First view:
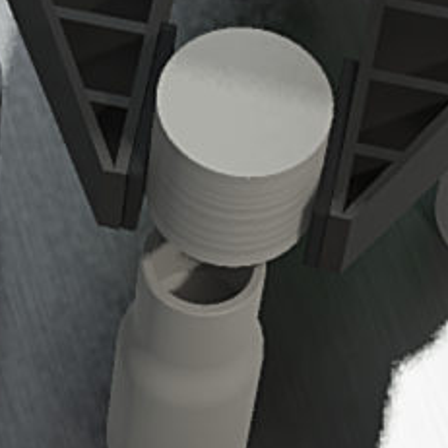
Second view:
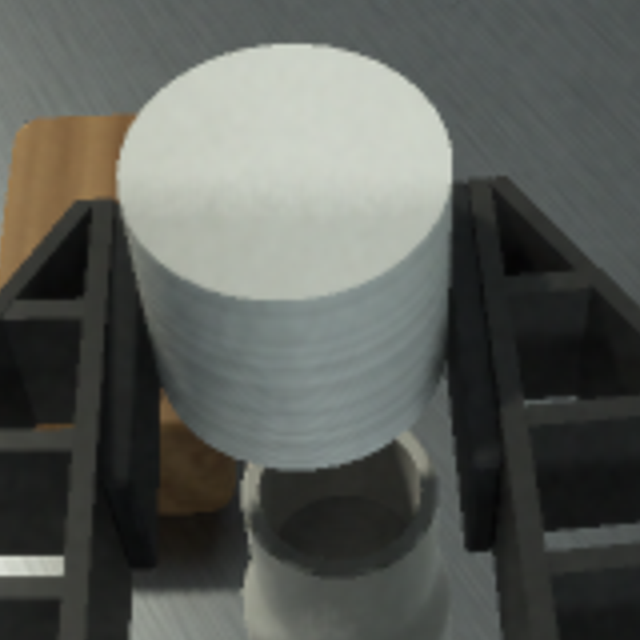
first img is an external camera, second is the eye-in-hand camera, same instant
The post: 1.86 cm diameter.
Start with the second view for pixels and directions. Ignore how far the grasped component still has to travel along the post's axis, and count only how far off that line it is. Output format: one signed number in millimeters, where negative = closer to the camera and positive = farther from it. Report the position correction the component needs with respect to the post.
-2.0
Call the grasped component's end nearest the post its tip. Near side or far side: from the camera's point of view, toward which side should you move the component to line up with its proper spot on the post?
Near side
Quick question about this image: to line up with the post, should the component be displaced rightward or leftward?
It should be displaced rightward.
